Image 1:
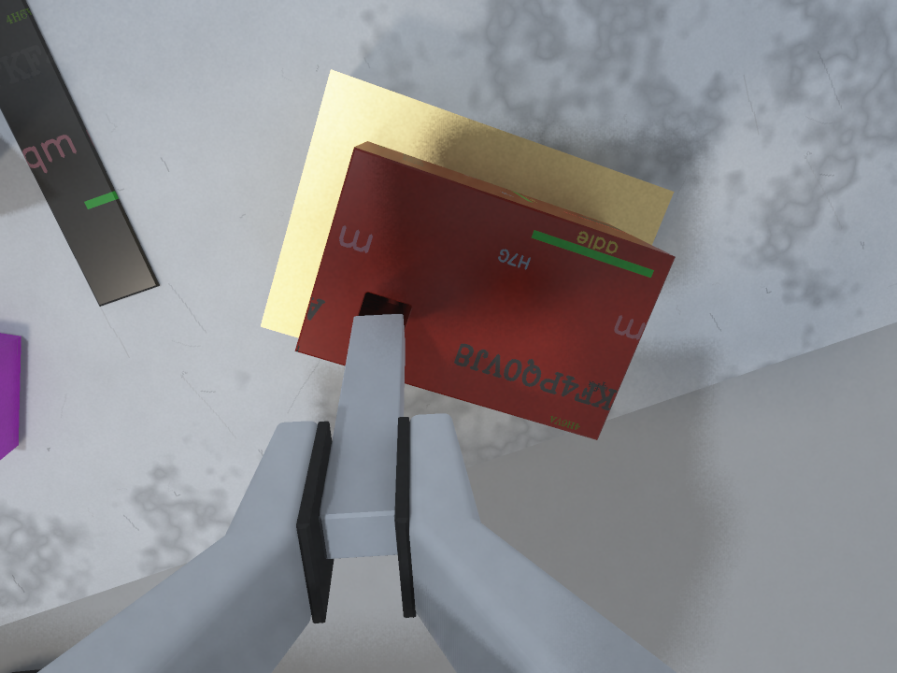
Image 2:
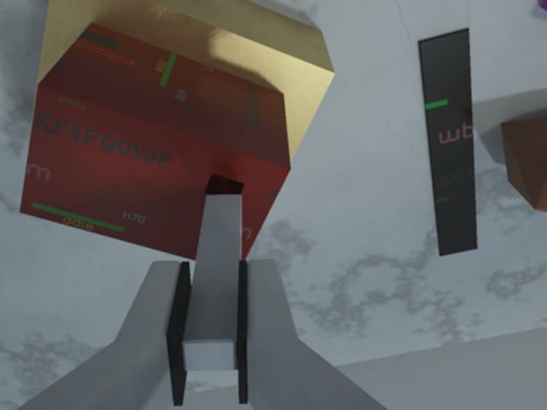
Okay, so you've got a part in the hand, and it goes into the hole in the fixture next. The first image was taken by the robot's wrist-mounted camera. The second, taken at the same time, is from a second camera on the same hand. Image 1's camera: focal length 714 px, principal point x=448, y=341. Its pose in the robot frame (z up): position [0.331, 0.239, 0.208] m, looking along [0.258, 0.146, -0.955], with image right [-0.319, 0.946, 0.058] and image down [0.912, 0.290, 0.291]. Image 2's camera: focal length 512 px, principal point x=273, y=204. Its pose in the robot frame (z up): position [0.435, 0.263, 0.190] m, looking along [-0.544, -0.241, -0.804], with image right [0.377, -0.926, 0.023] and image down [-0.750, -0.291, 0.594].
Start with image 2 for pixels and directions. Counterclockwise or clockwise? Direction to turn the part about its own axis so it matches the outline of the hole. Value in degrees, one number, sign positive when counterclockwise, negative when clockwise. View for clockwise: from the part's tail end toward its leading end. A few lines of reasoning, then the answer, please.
Across its leading end, its midline runs from x=207, y=206 to x=241, y=205
Matched to the hole, that would run from x=207, y=200 to x=240, y=211
So it's rolled about 21° counterclockwise
Answer: -21

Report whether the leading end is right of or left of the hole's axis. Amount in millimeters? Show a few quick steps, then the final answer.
Leading end at x=224, y=205, hole at x=224, y=189
Gap along the axis ≈ 7.7 mm
Pushed straight in, it lands at x=226, y=187
Its miss has a component of 1.7 px right
Scale that way ≈ 4.04 px/mm
Offset = 1.7 / 4.04 = 0.4 mm
Answer: right, 0.4 mm

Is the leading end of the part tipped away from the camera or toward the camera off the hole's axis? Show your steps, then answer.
Leading end at x=224, y=205
50 mm back along its center line: x=210, y=356
If it were straight, that would be at x=207, y=394
The difference has a component of 33.6 px toward the camera
At about 3.94 px/mm, that's 33.6 / 3.94 = 8.5 mm
Its tail end leans asin(8.5 / 50) = 10° that way, so its leading end points away from the camera
Answer: away

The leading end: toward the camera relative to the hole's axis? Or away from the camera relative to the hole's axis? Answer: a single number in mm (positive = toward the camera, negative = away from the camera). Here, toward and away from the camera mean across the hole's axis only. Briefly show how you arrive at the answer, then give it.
Image 2: leading end at x=224, y=205, hole at x=224, y=189
Image 1: leading end at x=379, y=330, hole at x=383, y=315
Let g be the gap along the axis, d the offset away from image 2's camera, and s the offset to the right in image 2
s ≈ 0.4 mm
In image 2 it looks 4.0 mm out along the axis: 0.57 g + 0.82 d = 4.0
In image 1 it looks 2.6 mm out along the axis: 0.26 g - 0.96 d + 0.06 s = 2.6
Solving: g = 7.8 mm, d = -0.6 mm
Answer: 0.6
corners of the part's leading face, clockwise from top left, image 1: x=353, y=315, x=403, y=312, x=405, y=345, x=357, y=348
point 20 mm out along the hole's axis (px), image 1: x=379, y=349
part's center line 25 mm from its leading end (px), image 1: x=372, y=410
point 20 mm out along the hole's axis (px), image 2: x=219, y=241
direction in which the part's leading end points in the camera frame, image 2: [-0.04, -0.45, 0.89]
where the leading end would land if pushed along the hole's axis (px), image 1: x=381, y=318
